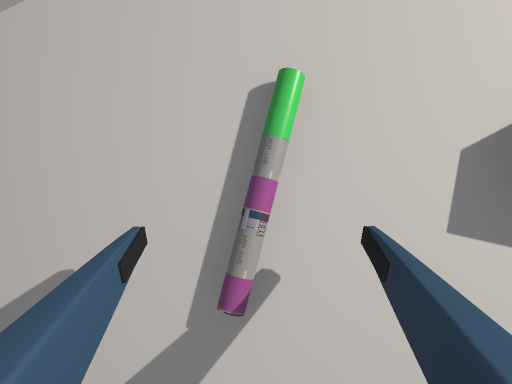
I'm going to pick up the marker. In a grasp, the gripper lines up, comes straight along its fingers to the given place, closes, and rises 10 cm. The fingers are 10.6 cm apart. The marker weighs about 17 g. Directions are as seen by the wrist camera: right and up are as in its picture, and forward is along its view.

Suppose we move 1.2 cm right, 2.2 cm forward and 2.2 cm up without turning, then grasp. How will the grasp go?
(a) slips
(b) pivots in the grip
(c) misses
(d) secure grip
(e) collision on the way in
d

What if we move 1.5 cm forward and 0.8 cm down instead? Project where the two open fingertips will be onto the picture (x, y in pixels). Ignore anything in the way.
[156, 245] and [352, 244]

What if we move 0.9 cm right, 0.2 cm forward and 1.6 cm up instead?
[166, 202] and [378, 202]

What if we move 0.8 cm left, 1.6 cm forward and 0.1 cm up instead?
[141, 229] and [336, 228]
